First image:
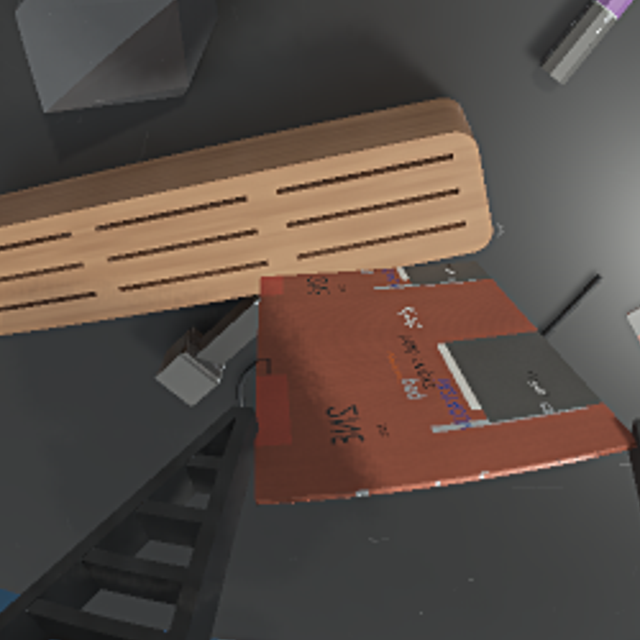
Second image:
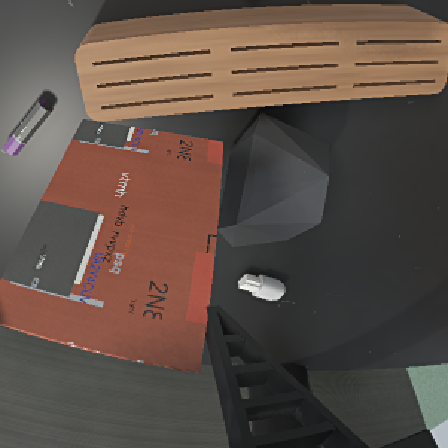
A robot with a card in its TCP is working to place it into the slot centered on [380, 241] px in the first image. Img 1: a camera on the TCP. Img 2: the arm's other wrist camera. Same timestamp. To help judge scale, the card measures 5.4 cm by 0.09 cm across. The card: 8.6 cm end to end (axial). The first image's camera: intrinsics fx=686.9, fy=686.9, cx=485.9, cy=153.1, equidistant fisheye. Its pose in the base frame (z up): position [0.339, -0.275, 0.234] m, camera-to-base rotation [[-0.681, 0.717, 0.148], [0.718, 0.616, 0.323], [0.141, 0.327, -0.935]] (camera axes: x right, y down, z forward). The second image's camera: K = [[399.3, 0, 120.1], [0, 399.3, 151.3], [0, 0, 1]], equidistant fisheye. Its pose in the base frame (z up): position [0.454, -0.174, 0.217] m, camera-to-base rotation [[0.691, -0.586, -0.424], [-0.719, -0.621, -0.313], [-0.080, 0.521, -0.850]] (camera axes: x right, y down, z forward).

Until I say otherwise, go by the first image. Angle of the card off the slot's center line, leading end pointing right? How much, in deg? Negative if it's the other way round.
-8
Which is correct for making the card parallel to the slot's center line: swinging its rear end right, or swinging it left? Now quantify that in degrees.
8° left
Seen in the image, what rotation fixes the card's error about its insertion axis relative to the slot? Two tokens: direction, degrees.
anticlockwise 12
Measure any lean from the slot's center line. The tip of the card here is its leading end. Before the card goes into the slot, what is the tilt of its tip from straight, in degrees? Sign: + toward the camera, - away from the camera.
-9°
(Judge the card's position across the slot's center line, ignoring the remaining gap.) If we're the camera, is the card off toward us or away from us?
toward us
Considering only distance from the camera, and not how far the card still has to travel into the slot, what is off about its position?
It is too close to the camera
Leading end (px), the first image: (370, 271)
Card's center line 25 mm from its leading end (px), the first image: (386, 310)
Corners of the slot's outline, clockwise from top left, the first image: (296, 254), (463, 221), (464, 226), (298, 259)
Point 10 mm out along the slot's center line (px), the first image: (380, 255)
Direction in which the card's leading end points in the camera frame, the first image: [-0.29, -0.17, 0.94]
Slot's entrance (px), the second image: (151, 57)
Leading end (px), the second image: (152, 130)
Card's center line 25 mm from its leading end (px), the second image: (139, 175)
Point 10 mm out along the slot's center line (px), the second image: (150, 64)
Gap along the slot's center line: 45 mm
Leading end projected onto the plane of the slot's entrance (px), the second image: (153, 85)
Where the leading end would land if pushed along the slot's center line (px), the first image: (372, 199)
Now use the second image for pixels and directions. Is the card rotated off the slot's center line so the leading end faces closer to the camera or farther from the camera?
Closer
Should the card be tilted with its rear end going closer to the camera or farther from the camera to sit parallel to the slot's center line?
Closer
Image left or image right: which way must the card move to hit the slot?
Image left
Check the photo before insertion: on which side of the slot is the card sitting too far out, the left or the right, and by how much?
The right, 1 mm
